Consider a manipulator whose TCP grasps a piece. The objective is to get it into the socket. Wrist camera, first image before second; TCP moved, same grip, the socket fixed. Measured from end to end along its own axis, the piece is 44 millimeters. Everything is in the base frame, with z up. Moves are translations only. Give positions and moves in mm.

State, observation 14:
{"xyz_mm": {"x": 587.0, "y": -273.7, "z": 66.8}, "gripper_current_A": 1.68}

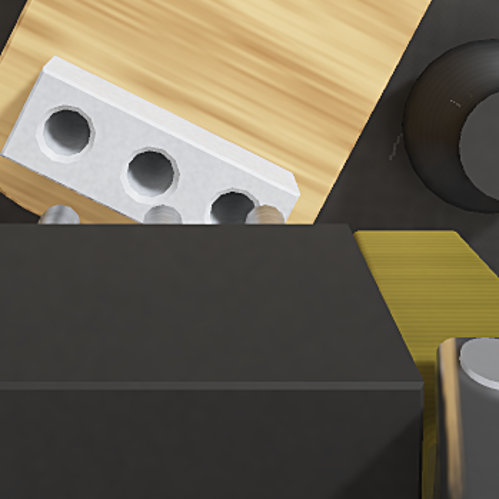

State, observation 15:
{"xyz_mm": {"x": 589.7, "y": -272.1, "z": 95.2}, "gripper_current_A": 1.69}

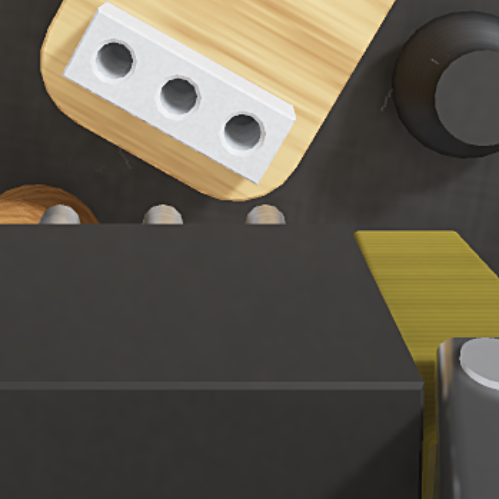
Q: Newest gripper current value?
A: 1.69 A
